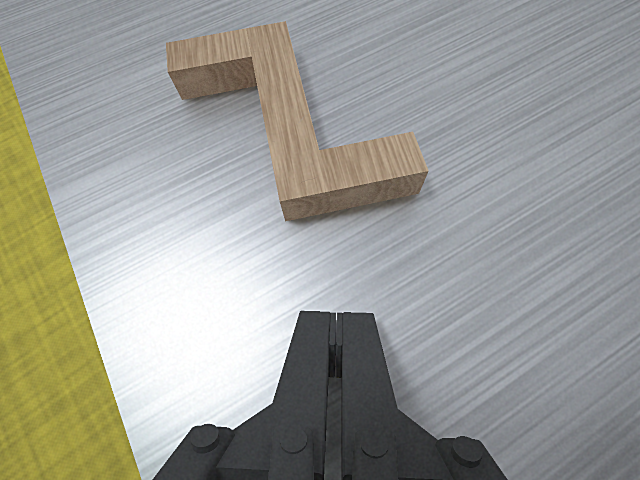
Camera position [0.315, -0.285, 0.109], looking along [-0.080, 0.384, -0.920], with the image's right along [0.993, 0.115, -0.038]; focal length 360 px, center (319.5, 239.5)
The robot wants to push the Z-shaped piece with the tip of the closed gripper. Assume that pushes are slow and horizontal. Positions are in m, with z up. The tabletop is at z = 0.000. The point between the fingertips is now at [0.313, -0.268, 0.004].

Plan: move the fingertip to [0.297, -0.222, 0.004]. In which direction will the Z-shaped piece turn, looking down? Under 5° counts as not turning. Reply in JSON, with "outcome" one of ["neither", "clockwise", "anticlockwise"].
{"outcome": "neither"}

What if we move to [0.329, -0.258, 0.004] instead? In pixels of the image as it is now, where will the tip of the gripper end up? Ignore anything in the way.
[391, 298]
